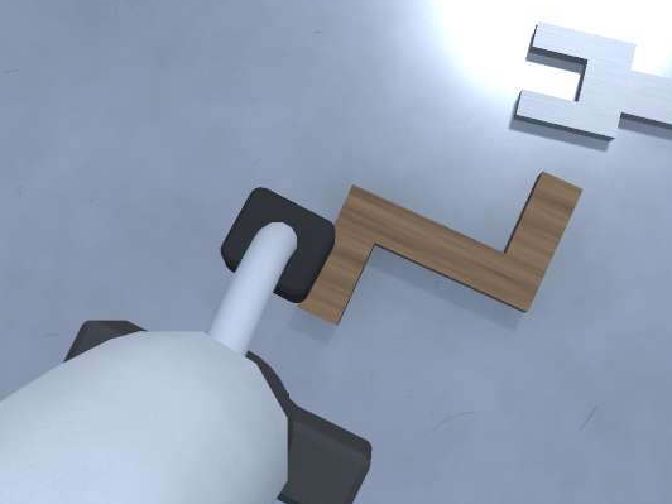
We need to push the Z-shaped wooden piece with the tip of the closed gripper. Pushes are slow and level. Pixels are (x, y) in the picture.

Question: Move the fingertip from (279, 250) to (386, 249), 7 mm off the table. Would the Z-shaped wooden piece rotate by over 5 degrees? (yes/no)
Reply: no
